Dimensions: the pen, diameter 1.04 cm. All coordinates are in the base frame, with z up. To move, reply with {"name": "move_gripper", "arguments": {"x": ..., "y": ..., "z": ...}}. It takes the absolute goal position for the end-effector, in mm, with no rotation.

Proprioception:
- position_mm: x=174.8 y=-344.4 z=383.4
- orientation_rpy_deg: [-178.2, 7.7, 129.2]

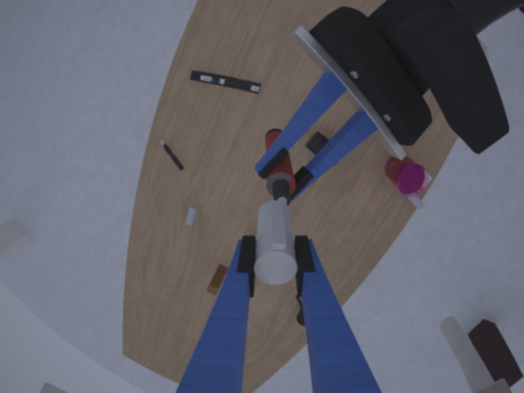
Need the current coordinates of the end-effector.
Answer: x=174.8 y=-344.4 z=383.4
